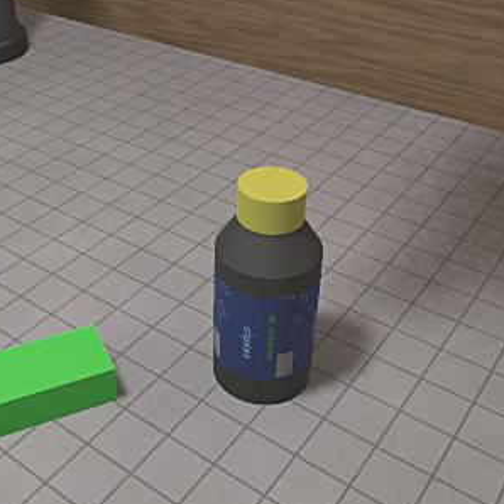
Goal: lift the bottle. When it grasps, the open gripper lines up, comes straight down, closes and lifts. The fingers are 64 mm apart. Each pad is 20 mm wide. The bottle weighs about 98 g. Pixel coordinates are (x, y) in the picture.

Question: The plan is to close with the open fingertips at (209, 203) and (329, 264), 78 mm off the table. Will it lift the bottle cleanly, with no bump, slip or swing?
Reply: Yes.
